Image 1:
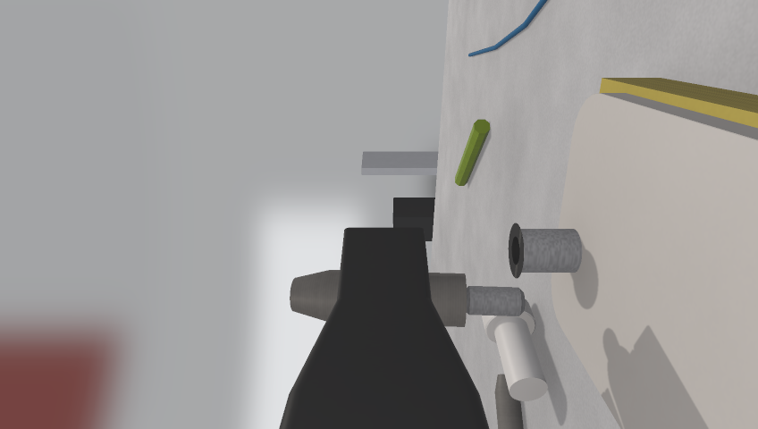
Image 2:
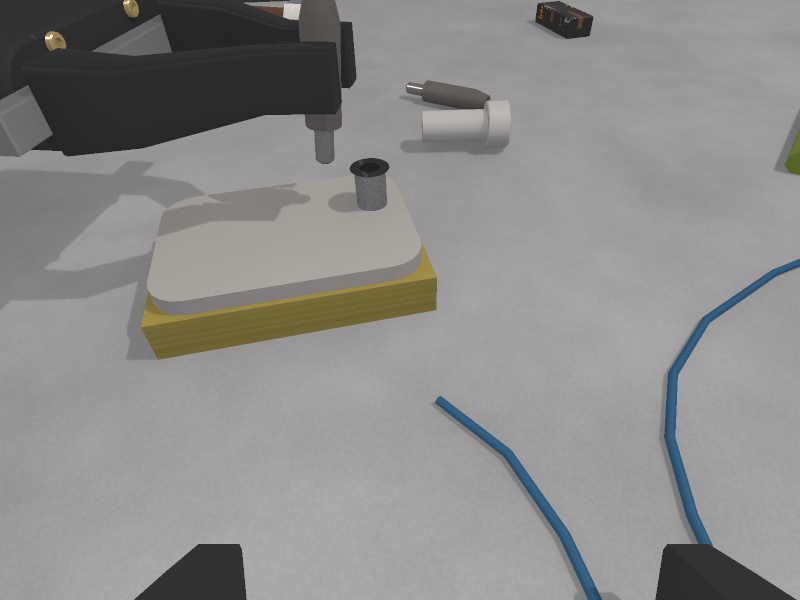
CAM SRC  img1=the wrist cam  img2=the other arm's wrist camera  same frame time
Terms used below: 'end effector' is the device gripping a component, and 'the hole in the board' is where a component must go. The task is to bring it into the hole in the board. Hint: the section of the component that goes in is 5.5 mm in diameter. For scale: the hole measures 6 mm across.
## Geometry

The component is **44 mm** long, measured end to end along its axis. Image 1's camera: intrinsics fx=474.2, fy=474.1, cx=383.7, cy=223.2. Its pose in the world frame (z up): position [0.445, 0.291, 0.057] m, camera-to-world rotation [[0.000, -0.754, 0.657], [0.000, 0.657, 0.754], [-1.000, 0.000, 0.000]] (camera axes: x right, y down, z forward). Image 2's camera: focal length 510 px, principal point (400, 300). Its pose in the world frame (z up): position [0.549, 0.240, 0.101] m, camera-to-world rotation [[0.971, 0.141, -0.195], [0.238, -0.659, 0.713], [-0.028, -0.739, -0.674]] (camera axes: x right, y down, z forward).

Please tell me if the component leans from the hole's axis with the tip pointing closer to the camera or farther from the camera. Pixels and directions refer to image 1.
Closer
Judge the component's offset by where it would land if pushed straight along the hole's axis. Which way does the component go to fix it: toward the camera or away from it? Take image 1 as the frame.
Away from the camera, 8.5 mm.
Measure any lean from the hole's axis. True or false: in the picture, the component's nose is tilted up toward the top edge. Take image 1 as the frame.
False
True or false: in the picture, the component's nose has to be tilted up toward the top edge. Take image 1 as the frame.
True
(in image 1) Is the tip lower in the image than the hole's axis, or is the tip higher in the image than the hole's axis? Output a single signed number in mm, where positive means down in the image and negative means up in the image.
+10.2
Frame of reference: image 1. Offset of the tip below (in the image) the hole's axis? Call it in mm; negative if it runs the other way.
+10.2
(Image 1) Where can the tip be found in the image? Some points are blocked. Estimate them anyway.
(522, 302)
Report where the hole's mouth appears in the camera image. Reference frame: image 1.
(515, 250)
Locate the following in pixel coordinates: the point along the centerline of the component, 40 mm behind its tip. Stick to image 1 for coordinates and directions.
(316, 295)
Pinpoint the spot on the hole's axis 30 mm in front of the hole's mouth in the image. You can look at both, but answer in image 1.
(373, 250)
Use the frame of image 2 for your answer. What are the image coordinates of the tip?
(325, 161)
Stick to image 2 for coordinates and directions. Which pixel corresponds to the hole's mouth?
(369, 167)
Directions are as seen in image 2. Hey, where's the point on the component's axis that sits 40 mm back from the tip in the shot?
(318, 7)
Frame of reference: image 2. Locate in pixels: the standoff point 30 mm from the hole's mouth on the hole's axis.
(361, 59)
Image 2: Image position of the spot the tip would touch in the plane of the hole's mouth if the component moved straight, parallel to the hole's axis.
(325, 165)
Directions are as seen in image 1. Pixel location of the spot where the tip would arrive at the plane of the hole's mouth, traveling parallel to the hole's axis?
(529, 302)
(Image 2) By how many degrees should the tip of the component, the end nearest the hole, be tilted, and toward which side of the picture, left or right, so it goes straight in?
5.1° to the right
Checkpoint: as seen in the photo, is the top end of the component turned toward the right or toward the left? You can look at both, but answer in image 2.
right
